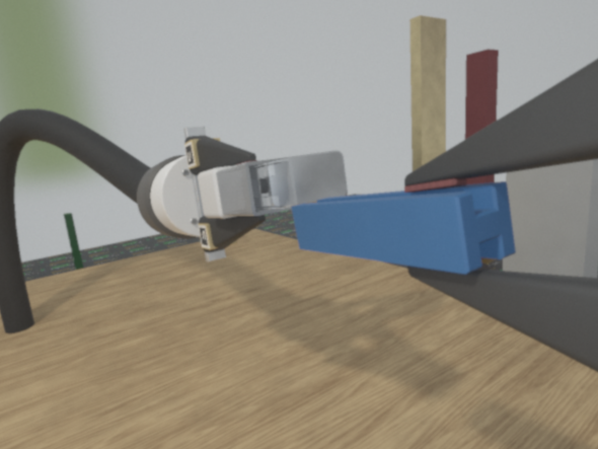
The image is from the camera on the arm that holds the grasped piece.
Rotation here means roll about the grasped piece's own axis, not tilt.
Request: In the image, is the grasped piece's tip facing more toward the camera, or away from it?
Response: away
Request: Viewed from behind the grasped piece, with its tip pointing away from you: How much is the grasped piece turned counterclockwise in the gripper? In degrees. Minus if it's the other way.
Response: 12
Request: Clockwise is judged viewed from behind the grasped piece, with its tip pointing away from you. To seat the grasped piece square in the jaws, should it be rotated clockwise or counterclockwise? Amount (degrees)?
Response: 12° clockwise
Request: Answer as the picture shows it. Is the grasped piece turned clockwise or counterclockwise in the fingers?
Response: counterclockwise
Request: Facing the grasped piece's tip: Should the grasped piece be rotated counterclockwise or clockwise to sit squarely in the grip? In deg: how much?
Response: 12° counterclockwise
